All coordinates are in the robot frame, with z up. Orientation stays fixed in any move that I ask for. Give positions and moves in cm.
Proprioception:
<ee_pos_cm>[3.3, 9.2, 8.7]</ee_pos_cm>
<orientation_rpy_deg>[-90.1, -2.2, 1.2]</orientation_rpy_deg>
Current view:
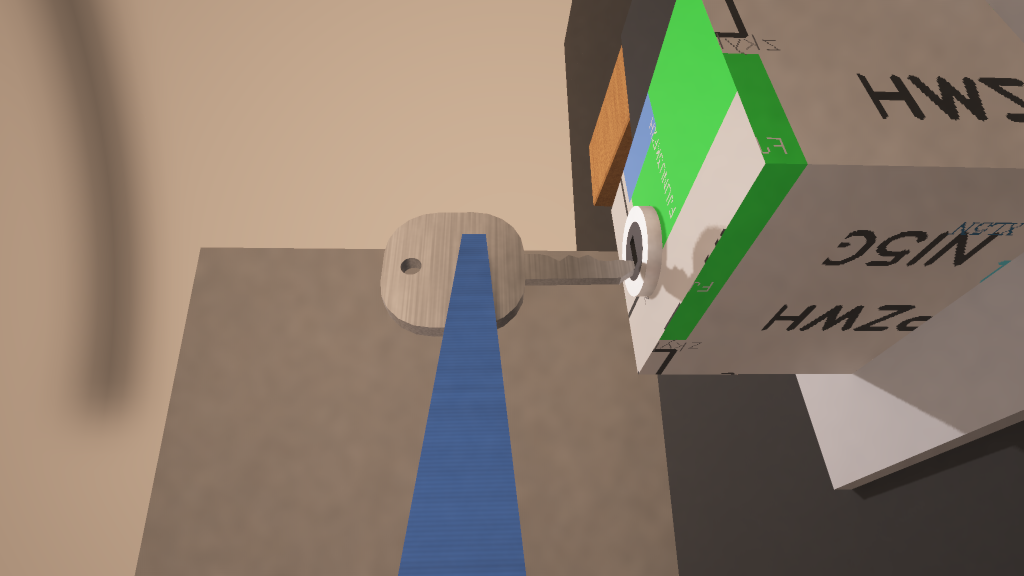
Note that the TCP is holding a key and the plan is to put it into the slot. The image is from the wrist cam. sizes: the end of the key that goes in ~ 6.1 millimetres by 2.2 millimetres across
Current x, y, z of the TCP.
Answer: [3.3, 9.2, 8.7]
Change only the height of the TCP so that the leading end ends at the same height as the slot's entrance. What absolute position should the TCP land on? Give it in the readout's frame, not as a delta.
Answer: [3.3, 9.2, 8.6]
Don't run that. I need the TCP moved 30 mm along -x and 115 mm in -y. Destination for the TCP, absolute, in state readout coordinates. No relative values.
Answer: [0.3, -2.3, 8.7]
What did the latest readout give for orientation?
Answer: [-90.1, -2.2, 1.2]
